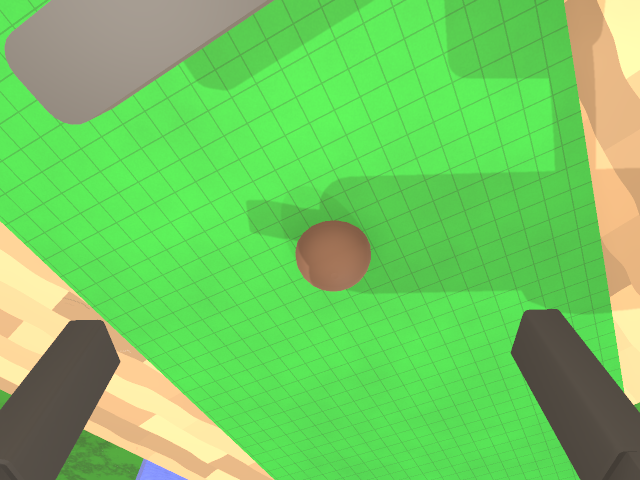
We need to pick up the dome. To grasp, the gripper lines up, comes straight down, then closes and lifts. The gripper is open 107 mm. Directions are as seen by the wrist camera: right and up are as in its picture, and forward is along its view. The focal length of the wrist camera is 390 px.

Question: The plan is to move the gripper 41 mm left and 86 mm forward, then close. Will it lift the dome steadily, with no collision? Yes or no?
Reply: No

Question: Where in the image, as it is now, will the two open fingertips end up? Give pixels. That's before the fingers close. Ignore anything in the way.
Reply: (123, 296) and (342, 290)

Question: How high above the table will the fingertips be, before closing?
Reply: 11 mm

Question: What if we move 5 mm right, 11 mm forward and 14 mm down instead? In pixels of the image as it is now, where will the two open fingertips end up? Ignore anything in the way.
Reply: (149, 379) and (514, 372)

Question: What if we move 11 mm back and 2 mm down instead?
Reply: (90, 361) and (538, 351)

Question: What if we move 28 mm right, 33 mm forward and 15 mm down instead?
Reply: (241, 360) and (547, 353)

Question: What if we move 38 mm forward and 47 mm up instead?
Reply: (168, 186) and (463, 178)

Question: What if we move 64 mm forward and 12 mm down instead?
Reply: (191, 330) and (441, 325)
